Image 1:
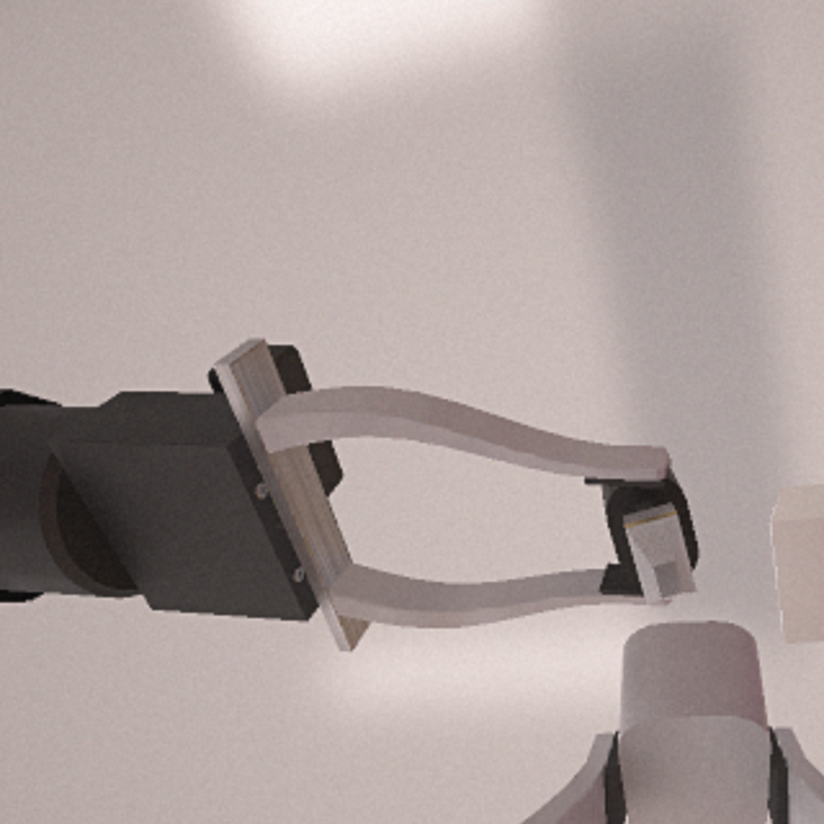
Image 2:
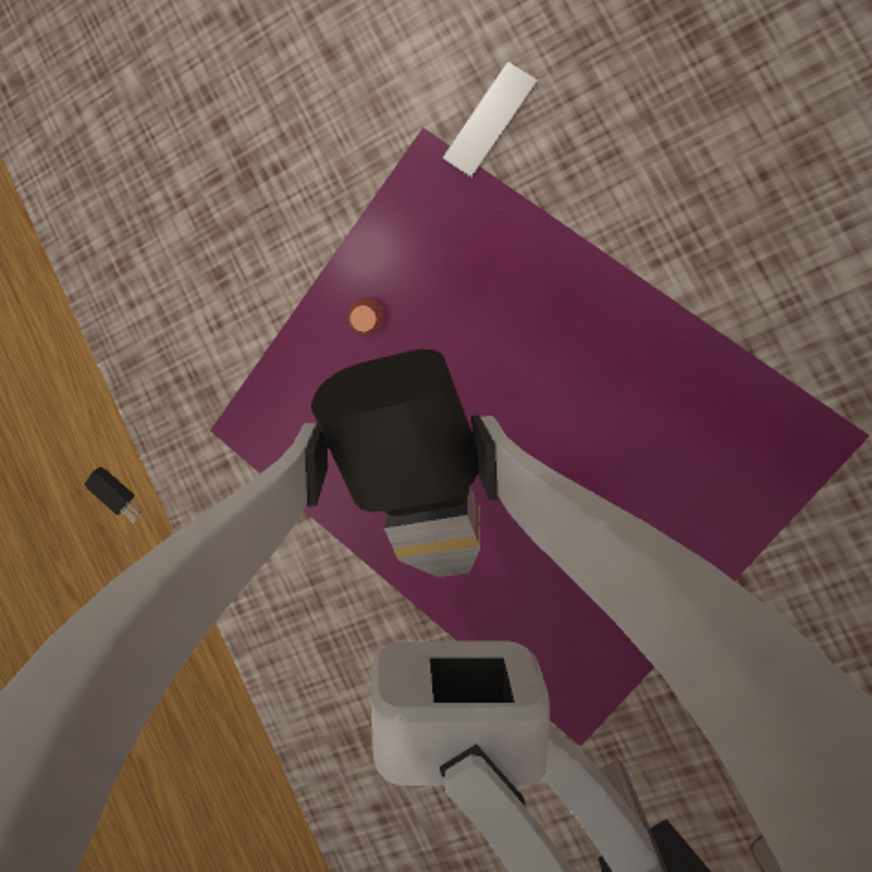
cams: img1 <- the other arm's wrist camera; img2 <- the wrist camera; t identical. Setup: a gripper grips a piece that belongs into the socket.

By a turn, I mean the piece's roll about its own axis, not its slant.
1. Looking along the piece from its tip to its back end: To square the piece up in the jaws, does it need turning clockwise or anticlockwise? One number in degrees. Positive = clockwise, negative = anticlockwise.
9
